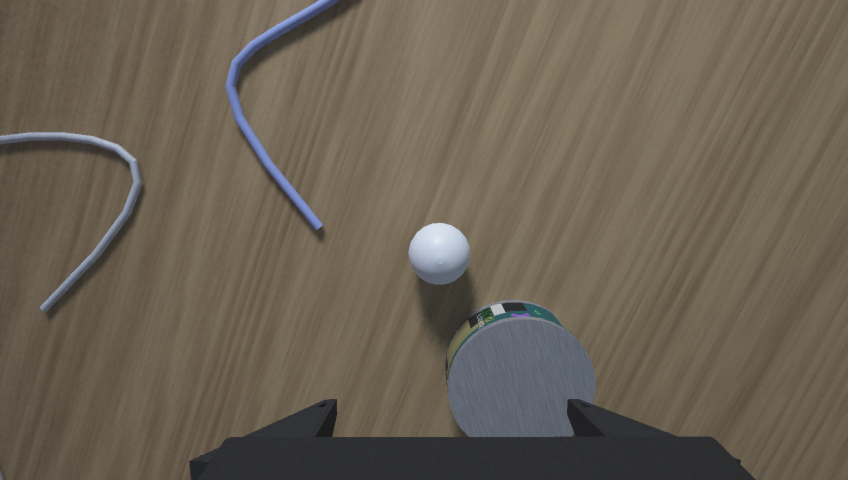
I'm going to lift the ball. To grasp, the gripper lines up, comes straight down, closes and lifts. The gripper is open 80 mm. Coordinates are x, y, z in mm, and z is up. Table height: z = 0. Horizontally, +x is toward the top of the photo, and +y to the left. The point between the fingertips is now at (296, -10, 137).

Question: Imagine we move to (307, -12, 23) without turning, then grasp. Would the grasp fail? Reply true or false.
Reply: true
